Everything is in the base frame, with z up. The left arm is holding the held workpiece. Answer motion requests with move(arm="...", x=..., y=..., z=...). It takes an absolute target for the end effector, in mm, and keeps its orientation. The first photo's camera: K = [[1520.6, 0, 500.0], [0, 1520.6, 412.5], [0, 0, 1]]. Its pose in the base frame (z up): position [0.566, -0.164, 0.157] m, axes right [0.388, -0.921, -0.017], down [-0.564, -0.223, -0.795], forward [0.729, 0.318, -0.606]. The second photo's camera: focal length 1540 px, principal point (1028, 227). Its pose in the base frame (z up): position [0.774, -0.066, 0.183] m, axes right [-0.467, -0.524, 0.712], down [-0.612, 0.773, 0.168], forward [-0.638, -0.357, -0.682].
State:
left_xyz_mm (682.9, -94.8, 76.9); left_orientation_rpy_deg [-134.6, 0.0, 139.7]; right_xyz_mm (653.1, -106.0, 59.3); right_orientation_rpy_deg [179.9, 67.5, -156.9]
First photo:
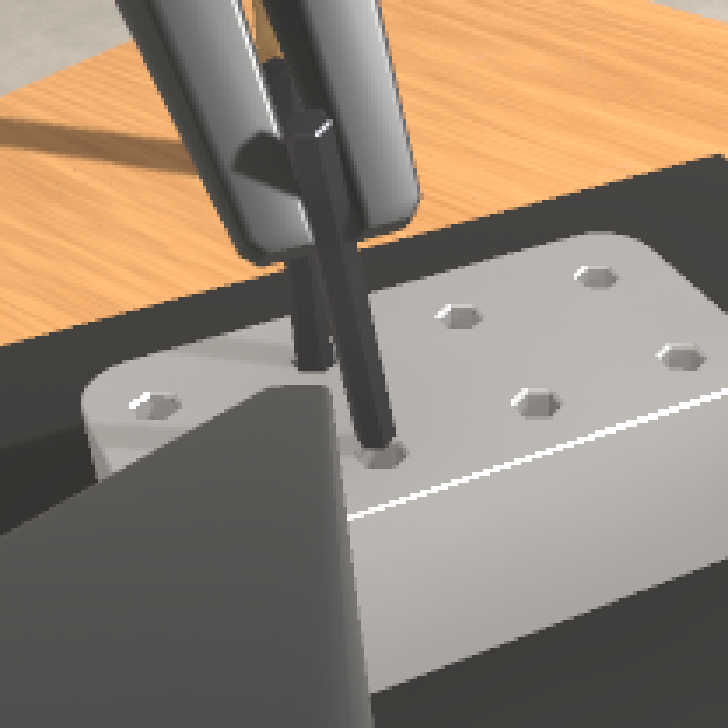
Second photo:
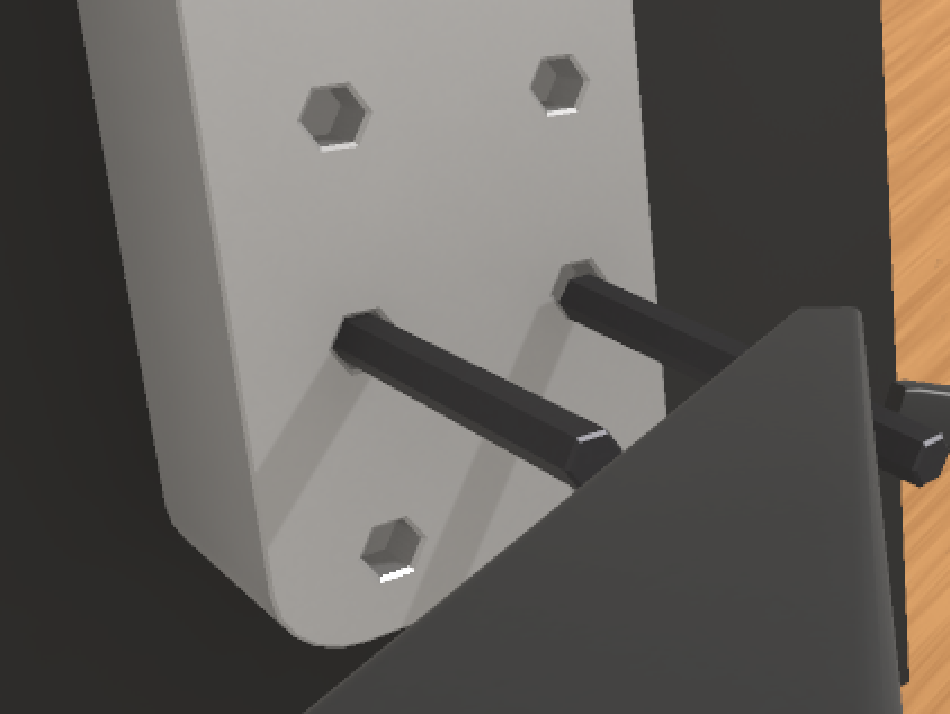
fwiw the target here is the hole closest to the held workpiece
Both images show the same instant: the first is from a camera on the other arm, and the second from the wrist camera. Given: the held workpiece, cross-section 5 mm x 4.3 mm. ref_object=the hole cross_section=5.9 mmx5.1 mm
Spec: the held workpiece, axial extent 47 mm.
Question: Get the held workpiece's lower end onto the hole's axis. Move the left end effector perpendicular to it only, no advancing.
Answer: move(arm="left", x=682.2, y=-95.8, z=76.9)
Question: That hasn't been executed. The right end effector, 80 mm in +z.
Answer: move(arm="right", x=653.1, y=-106.0, z=139.3)
